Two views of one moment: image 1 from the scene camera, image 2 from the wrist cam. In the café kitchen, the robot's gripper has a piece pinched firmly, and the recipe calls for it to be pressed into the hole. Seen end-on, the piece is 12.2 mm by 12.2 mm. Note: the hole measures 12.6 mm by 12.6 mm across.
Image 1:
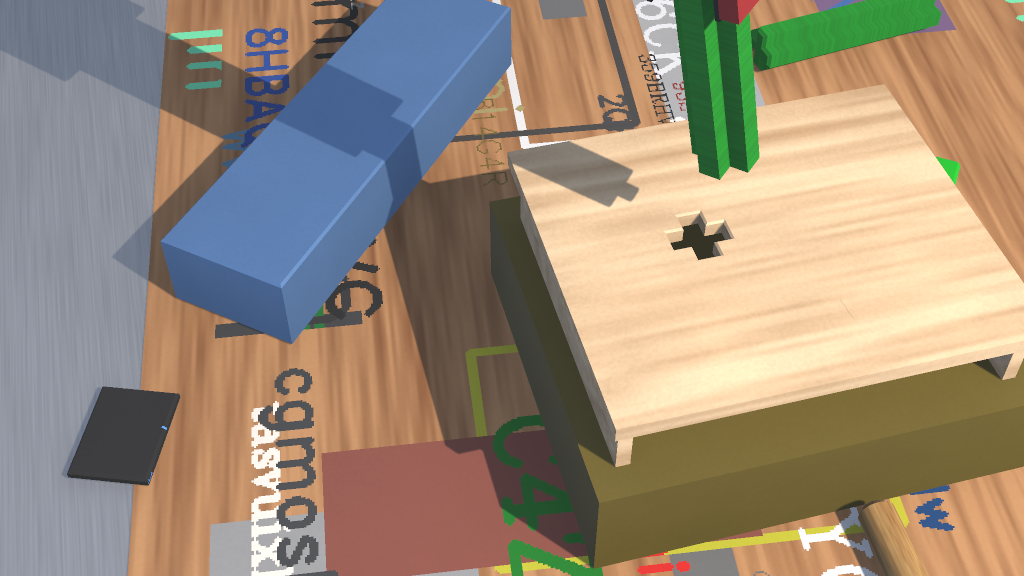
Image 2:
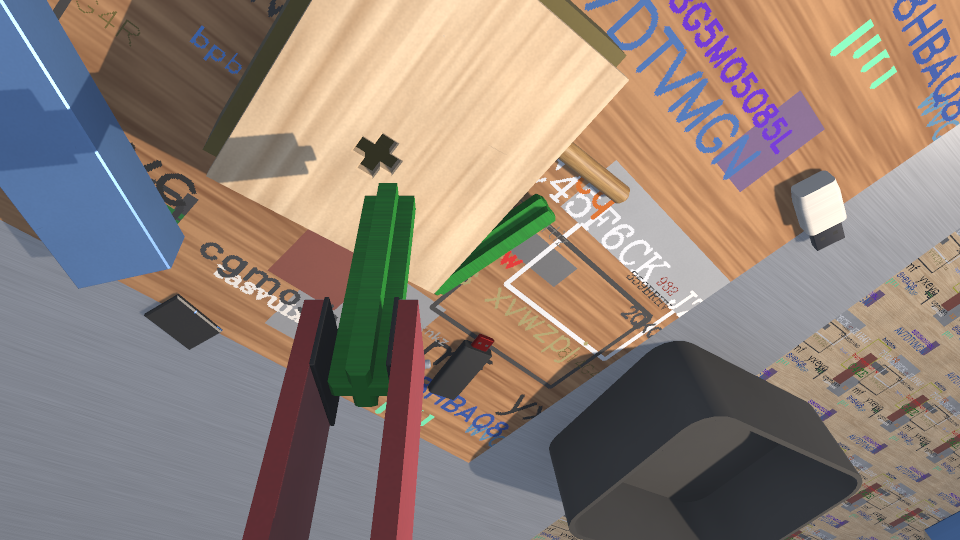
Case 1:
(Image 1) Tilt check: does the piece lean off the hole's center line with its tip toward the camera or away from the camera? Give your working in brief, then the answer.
If it were straight, the piece would be seen about 48° from end-on
It's seen about 44° from end-on
Its tail end leans 48 - 44 = 4° toward the camera, so its tip points away from the camera
So: Away
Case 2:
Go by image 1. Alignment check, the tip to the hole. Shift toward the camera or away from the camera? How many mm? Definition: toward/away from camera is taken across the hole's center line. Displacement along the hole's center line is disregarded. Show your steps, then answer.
Image 1: tip at [725, 158], hole at [699, 234]
Image 2: tip at [390, 200], hole at [377, 156]
Let g be the gap along the axis, d the offset away from image 1's camera, and s the offset to the right in image 1
s ≈ 3.0 mm
In image 1 it looks 15.2 mm out along the axis: 0.7 g + 0.71 d - 0.01 s = 15.2
In image 2 it looks 10.6 mm out along the axis: 0.46 g - 0.76 d - 0.46 s = 10.6
Solving: g = 23.4 mm, d = -1.6 mm
So: 1.6 mm away
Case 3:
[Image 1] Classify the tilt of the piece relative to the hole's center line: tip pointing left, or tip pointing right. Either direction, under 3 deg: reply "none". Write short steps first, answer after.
Tip at [725, 158]
30 mm back along its center line: [714, 38]
If it were straight, that would be at [745, 31]
The difference has a component of 30.0 px left
At about 5.77 px/mm, that's 30.0 / 5.77 = 5.2 mm
Its tail end leans asin(5.2 / 30) = 10° that way, so its tip points right
So: Right
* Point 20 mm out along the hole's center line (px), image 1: [709, 163]
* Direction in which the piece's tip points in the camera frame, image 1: [0.19, 0.63, 0.76]
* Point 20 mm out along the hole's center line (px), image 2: [376, 193]
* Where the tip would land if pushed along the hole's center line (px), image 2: [389, 156]
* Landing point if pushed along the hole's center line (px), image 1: [712, 242]
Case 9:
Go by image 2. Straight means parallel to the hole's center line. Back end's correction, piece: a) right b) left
a
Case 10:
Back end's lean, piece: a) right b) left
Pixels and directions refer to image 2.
b
